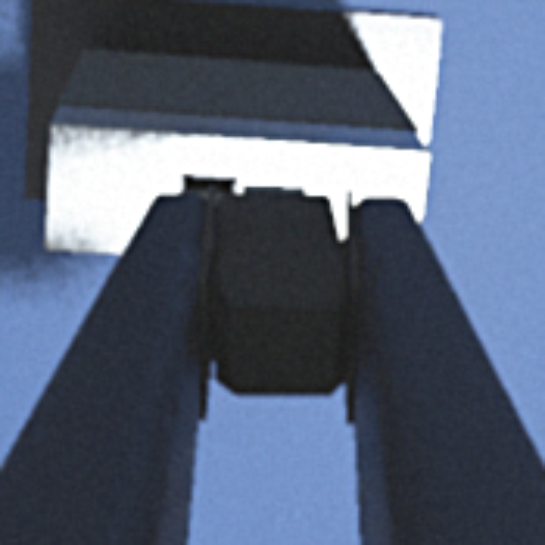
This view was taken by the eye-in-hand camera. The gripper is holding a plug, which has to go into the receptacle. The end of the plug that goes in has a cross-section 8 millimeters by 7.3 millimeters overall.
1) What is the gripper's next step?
Roll the plug 4 degrees clockwise, as seen from its tail end. Shift the plug 8.2 mm left and 9.3 mm down in the image. Then slide it straight in.
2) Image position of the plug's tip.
x=272, y=212
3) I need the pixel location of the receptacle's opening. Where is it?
x=207, y=199
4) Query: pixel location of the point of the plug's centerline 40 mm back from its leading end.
x=281, y=324
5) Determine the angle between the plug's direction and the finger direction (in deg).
11 degrees
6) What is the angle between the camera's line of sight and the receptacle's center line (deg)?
15 degrees
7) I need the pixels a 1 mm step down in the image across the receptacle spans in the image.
6.3
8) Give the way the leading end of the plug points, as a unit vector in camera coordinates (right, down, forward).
[-0.01, -0.27, 0.96]
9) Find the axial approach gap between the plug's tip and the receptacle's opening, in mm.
40.3 mm
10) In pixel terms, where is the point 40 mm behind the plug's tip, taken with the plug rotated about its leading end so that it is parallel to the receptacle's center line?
x=291, y=322
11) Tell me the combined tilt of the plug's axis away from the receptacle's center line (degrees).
1 degree
